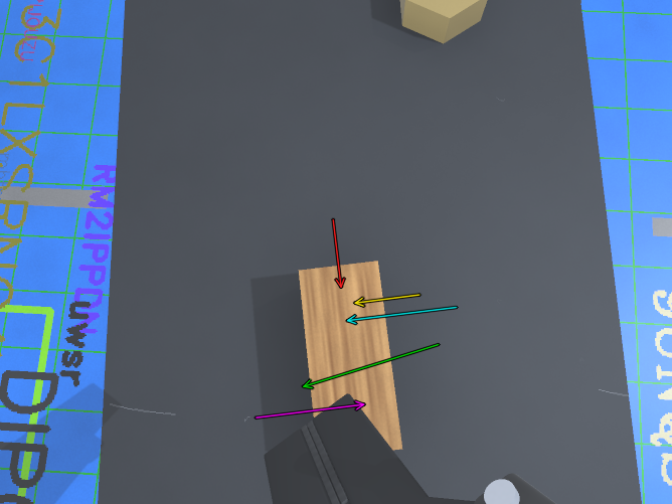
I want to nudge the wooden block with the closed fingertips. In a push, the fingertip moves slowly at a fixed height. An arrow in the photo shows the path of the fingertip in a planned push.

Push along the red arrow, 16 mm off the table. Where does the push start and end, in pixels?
From (333, 219) to (341, 286)

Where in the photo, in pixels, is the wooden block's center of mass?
(349, 357)

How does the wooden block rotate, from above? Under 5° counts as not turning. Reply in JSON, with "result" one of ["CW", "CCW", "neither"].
{"result": "neither"}
